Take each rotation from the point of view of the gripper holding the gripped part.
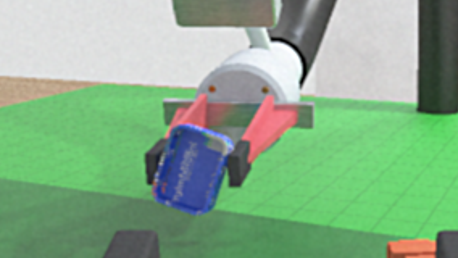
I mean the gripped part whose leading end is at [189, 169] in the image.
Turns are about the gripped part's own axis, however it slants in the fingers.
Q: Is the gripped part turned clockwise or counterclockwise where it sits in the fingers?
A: counterclockwise
